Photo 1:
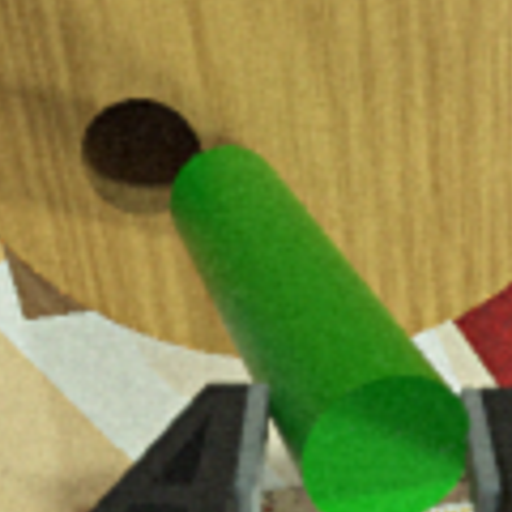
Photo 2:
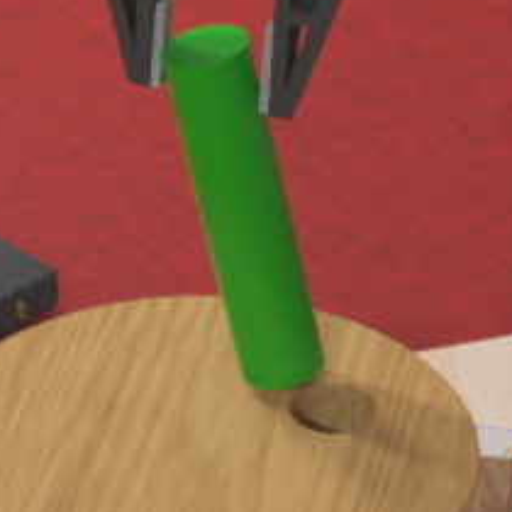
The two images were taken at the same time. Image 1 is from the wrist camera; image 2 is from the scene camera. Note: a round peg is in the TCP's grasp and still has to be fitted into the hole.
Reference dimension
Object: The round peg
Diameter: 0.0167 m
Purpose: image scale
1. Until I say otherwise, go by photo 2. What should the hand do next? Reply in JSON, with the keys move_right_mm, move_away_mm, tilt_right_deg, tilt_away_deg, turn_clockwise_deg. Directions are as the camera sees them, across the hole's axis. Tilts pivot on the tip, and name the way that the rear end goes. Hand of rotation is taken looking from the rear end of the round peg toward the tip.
{"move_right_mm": 9.9, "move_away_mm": -8.6, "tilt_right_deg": 12, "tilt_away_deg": -3, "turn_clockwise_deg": 0}
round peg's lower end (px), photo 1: (227, 203)
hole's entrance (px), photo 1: (142, 158)
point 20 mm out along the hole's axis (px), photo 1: (131, 208)
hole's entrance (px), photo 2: (333, 408)
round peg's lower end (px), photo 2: (283, 366)
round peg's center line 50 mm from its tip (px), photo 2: (227, 142)
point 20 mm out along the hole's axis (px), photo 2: (334, 321)
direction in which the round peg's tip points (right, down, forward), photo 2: [0.15, 0.83, 0.53]
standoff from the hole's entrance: 3.9 mm
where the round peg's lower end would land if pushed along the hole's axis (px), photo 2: (283, 383)
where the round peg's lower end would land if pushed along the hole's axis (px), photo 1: (227, 193)

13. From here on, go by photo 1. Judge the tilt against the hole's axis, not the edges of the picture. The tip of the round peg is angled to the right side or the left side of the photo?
It is angled to the left side.
